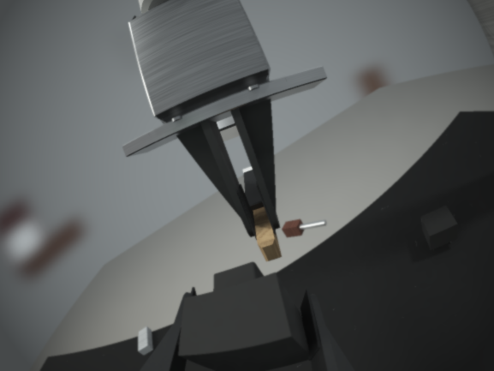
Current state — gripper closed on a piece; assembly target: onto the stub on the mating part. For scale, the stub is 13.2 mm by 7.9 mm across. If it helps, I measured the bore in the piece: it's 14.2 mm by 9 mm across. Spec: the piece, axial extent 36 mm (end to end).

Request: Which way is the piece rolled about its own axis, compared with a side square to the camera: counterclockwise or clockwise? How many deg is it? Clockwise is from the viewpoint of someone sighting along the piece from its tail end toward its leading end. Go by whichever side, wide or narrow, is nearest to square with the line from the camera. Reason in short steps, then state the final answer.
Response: Across its leading end, its midline runs from [225, 288] to [264, 276]
Square to the camera, that would run from [223, 284] to [265, 280]
So it's rolled about 20° counterclockwise
Answer: 20° counterclockwise

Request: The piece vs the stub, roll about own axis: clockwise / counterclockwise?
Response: counterclockwise

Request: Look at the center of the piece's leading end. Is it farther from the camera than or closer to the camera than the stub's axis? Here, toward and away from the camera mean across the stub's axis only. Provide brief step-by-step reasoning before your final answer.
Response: Leading end at [244, 282], stub at [270, 253]
Gap along the axis ≈ 11.9 mm
Pushed straight on, it lands at [243, 262]
Its miss has a component of 6.1 px farther from the camera
Scale that way ≈ 1.43 px/mm
Offset = 6.1 / 1.43 = 4.3 mm
Answer: farther

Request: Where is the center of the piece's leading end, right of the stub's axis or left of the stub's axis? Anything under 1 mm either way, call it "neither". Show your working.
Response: Leading end at [244, 282], stub at [270, 253]
Gap along the axis ≈ 11.9 mm
Pushed straight on, it lands at [243, 262]
Its miss has a component of 27.8 px left
Scale that way ≈ 2.19 px/mm
Offset = 27.8 / 2.19 = 12.7 mm
Answer: left

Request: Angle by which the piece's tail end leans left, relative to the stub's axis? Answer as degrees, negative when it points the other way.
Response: -2

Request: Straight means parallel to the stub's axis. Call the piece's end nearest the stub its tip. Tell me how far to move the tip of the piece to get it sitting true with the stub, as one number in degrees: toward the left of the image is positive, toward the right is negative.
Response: -2°

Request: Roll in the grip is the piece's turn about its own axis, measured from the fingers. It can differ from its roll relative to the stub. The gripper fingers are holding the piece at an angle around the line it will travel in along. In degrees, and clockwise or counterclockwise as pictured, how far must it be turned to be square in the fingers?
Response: 23 degrees, clockwise

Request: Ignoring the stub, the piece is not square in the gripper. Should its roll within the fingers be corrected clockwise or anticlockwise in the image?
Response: Clockwise

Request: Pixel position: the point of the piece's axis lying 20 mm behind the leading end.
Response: [249, 323]

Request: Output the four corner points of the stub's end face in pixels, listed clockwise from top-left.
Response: [261, 247], [272, 244], [278, 258], [268, 261]

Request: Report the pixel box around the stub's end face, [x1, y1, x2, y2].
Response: [261, 244, 278, 261]

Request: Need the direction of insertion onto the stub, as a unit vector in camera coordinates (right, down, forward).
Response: [-0.06, -0.42, 0.90]

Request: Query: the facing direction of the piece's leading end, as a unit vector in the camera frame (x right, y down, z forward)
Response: [-0.10, -0.41, 0.91]

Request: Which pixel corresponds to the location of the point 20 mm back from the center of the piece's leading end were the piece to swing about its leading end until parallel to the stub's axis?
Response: [247, 324]
